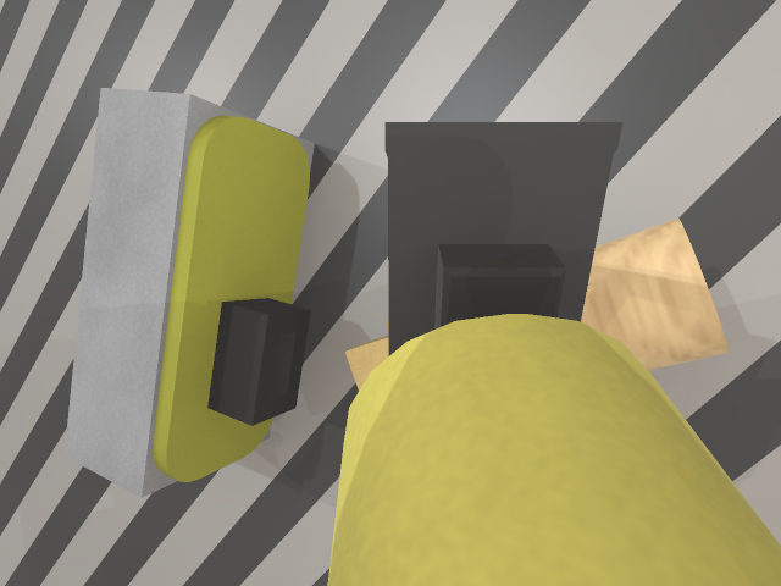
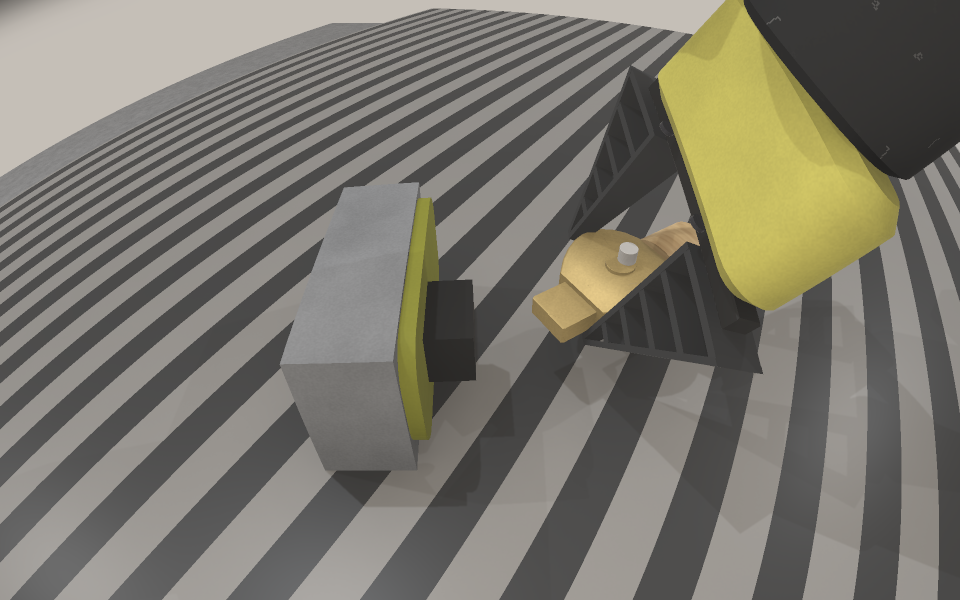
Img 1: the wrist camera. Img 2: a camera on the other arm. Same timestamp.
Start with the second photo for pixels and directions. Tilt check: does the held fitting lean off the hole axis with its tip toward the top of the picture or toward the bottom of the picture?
Down
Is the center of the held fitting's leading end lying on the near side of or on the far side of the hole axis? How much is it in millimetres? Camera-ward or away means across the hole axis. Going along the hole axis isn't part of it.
Far side, 1.9 mm
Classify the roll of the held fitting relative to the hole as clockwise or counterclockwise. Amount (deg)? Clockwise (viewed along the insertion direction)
Counterclockwise, 6 deg
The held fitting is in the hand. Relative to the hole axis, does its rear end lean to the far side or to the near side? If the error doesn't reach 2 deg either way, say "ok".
Far side
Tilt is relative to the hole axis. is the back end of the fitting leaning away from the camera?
yes
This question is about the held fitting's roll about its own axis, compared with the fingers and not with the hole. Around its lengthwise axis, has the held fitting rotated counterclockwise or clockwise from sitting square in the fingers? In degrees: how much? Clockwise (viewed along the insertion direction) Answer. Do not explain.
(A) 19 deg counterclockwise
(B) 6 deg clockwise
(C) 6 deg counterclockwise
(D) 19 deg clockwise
D
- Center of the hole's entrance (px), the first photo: (283, 365)
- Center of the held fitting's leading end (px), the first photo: (363, 381)
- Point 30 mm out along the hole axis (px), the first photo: (385, 399)
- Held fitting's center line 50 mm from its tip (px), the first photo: (570, 322)
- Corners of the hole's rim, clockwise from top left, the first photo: (279, 334), (296, 331), (286, 393), (269, 399)
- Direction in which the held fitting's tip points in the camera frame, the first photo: [-0.84, 0.31, 0.45]
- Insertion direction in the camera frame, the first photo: [-0.89, -0.21, 0.41]
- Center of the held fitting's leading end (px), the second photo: (546, 320)
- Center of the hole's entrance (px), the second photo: (474, 328)
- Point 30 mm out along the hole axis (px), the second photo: (567, 324)
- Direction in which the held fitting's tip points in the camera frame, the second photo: [-0.85, 0.38, -0.37]
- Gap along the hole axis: 23.6 mm
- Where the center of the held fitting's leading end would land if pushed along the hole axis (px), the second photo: (474, 323)
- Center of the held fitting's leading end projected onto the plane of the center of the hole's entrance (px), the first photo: (284, 355)
